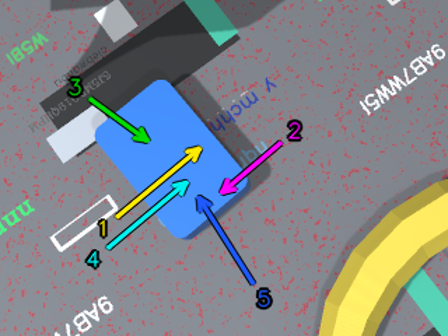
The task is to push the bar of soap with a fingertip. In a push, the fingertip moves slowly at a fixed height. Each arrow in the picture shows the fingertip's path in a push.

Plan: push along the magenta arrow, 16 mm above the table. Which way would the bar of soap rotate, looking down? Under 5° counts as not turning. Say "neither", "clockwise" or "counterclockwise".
clockwise
